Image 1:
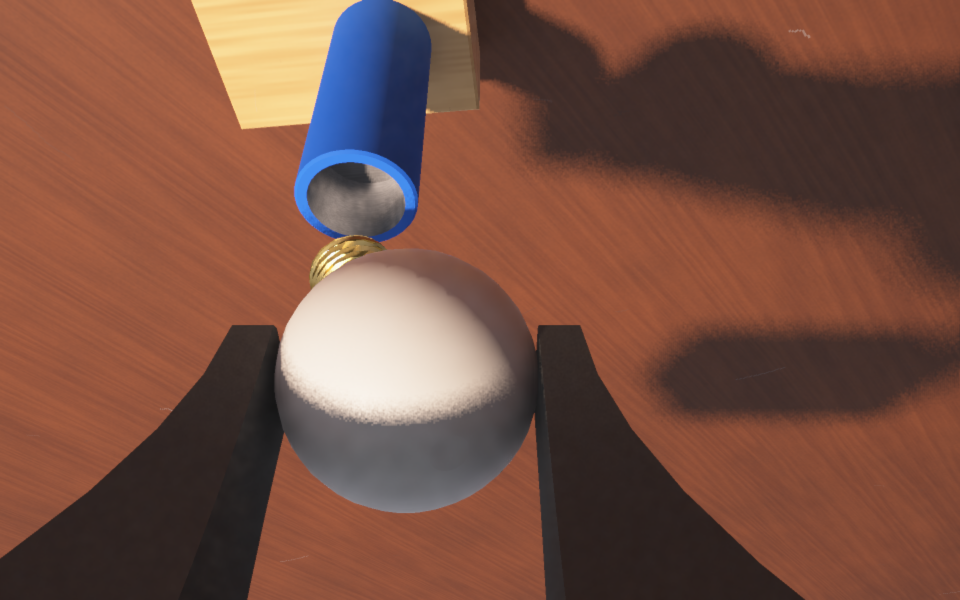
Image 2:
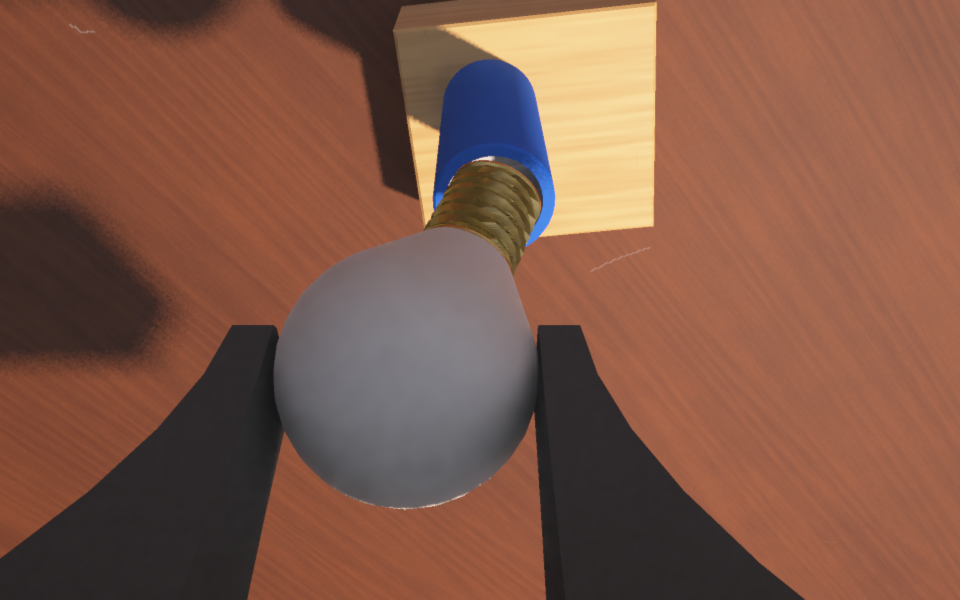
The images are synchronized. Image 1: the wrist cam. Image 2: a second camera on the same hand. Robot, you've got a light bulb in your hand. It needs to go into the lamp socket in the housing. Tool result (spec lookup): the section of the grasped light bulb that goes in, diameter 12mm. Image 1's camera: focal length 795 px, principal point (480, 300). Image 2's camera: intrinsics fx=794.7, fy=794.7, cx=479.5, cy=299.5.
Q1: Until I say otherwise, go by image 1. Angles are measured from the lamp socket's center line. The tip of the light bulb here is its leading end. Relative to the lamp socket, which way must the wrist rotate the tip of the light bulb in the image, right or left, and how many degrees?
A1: Right, 15.5 degrees
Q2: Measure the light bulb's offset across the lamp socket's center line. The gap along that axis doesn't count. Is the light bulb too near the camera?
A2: No
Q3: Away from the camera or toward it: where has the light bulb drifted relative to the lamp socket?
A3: Away from it
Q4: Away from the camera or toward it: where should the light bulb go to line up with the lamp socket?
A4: Toward it
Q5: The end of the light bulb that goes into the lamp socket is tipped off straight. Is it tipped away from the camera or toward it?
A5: away
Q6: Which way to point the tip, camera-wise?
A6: Toward the camera.
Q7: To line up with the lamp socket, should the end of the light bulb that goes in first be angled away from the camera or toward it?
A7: toward
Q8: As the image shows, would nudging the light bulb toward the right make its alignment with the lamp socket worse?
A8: Yes
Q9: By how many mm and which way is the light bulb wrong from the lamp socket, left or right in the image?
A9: 1.0 mm right
